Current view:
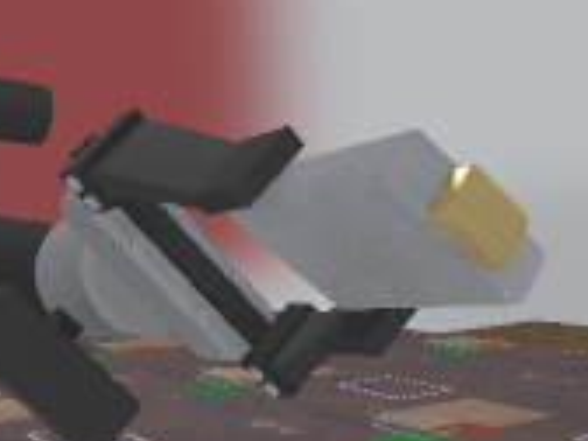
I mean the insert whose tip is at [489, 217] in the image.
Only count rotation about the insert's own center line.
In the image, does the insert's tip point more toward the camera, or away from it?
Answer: toward
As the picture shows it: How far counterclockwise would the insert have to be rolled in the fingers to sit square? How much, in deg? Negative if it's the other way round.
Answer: -9
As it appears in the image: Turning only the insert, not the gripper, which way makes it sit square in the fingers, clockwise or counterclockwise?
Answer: clockwise
